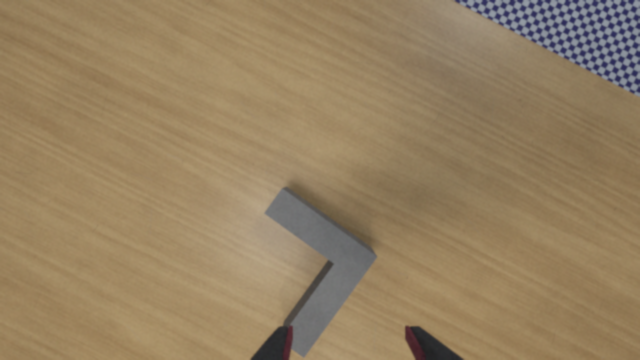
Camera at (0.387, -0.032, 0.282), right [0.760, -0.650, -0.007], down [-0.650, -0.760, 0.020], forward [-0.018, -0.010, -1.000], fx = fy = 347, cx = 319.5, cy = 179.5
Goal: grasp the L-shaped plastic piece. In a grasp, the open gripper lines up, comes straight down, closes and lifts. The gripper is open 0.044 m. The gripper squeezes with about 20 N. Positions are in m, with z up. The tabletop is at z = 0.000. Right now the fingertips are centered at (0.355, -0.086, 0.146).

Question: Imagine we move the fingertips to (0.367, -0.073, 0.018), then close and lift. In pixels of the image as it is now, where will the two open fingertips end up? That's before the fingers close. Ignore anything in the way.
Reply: (309, 231) and (366, 231)

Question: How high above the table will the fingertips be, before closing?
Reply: 0.018 m

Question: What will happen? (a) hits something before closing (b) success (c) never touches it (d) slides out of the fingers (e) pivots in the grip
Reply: a
